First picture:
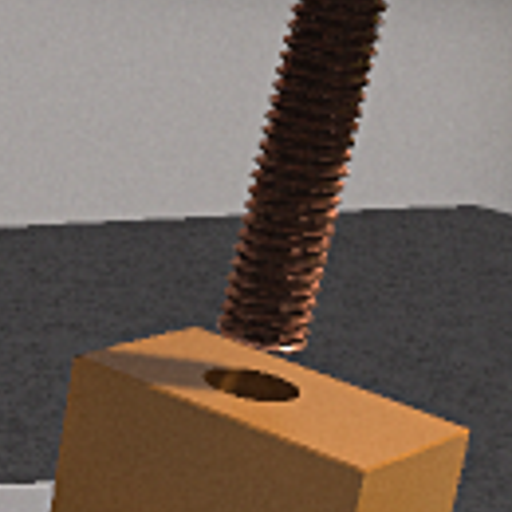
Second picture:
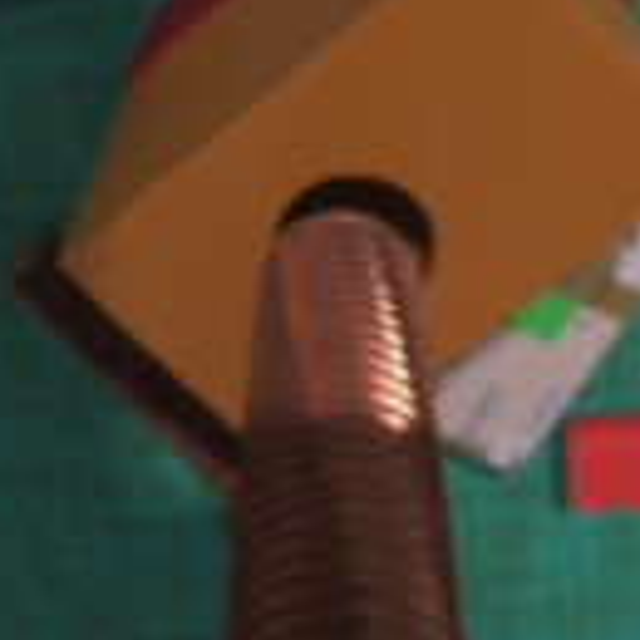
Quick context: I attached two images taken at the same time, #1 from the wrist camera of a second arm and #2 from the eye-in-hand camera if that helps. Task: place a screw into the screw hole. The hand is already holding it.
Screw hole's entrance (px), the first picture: (251,384)
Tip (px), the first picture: (260,337)
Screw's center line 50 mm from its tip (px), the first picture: (329,50)
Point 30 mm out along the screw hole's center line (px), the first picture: (284,214)
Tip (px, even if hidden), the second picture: (339,282)
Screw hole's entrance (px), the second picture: (354,248)
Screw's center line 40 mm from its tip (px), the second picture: (341,532)
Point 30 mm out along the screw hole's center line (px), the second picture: (354,416)
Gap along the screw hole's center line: 8.0 mm
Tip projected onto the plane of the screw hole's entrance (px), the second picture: (340,243)
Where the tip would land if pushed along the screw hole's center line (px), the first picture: (252,382)
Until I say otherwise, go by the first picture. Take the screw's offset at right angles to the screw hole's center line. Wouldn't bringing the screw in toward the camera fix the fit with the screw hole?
Yes
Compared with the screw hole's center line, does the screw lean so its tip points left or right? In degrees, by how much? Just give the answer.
Left, 2°
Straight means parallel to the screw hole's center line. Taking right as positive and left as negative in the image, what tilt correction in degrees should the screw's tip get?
2°
